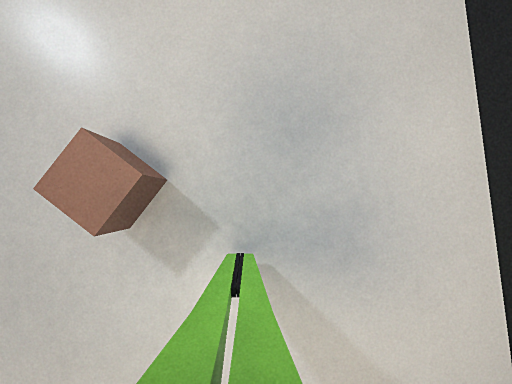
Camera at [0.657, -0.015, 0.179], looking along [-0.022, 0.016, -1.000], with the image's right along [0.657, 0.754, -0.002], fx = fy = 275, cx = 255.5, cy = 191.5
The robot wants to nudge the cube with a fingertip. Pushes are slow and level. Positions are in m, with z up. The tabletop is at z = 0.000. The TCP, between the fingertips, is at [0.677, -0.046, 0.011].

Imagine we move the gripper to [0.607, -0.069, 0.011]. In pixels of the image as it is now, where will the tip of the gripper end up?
[136, 195]

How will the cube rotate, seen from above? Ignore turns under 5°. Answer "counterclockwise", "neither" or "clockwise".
neither
